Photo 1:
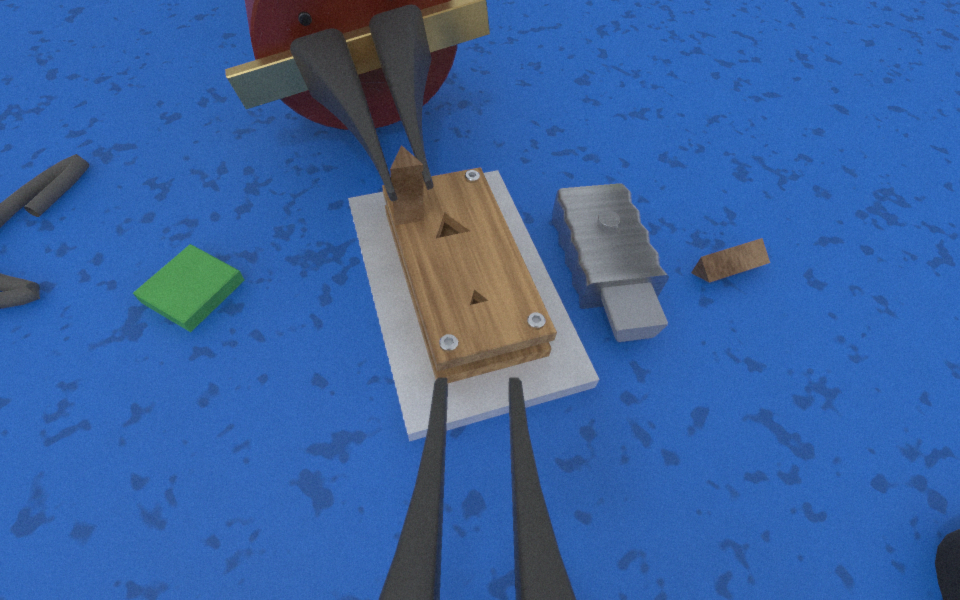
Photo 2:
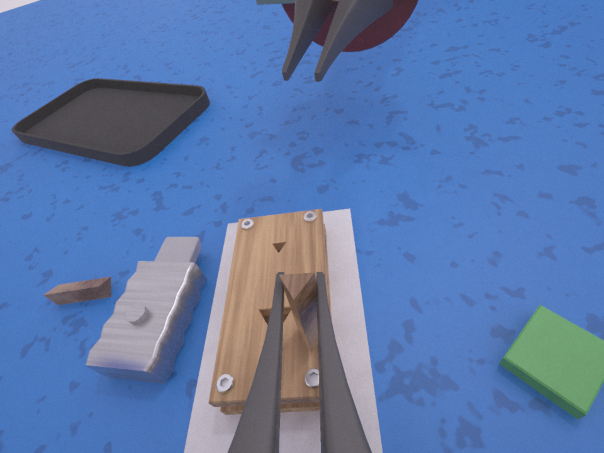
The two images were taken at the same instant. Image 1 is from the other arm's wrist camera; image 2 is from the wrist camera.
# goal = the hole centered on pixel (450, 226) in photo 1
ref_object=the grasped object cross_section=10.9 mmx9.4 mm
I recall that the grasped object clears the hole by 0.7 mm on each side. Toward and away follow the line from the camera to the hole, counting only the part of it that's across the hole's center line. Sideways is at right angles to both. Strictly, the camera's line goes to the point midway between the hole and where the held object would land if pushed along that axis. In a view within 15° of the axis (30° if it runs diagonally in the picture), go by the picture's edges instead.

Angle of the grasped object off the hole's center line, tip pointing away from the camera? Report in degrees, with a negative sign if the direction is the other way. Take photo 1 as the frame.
7

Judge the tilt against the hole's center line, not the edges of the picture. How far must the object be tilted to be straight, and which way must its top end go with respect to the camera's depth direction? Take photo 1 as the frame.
7 degrees, top end away from the camera

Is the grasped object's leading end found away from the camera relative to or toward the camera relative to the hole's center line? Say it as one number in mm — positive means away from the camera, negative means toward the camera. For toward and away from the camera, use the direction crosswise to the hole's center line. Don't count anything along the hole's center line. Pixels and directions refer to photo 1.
5.3

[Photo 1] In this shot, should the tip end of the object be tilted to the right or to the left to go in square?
It should be tilted to the right.

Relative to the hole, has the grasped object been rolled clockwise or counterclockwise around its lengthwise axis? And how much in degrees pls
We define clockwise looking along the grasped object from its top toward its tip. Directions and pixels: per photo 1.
Clockwise, 3 deg
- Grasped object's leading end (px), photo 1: (407, 216)
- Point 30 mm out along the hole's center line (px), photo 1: (450, 164)
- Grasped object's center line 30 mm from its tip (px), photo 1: (405, 161)
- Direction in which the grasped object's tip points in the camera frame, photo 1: [-0.09, 0.46, 0.88]
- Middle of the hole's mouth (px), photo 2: (275, 317)
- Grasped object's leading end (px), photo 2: (312, 336)
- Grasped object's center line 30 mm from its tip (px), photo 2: (296, 283)
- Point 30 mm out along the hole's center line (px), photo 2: (252, 274)
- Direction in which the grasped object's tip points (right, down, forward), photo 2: [0.18, 0.74, 0.65]
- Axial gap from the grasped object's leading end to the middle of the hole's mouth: 0.6 mm
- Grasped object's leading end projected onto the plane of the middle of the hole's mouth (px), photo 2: (312, 337)
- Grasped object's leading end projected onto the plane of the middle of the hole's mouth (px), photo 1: (407, 217)

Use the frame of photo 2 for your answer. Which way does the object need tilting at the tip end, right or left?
Right

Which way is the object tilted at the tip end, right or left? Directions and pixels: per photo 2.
Left

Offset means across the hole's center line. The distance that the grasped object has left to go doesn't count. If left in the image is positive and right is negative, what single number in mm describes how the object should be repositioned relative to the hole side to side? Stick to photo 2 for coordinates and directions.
+9.3 mm

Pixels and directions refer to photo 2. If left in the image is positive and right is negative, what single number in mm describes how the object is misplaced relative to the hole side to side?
-9.3 mm
